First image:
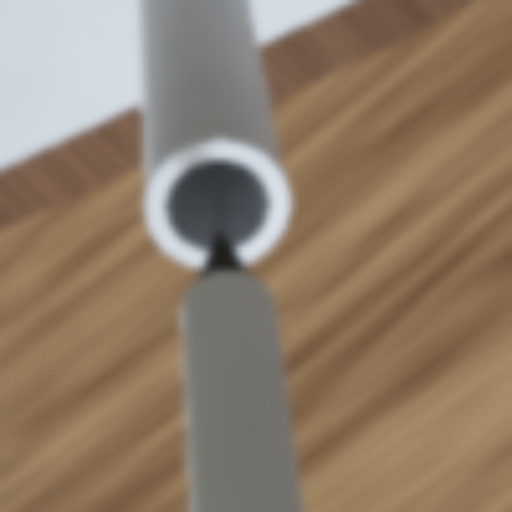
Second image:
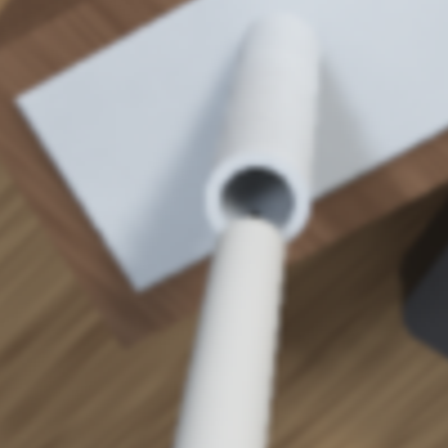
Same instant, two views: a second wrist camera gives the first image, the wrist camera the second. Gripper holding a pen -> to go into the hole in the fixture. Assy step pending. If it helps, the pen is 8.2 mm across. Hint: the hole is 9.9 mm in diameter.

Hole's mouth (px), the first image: (217, 206)
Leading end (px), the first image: (220, 234)
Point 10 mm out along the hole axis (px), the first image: (223, 252)
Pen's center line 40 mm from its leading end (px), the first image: (243, 477)
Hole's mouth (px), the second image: (257, 201)
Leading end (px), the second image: (255, 213)
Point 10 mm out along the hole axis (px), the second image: (253, 229)
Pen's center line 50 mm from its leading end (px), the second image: (231, 366)
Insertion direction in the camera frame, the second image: [-0.03, -0.19, 0.98]
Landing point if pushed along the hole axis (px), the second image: (257, 199)
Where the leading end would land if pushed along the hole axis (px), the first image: (217, 209)
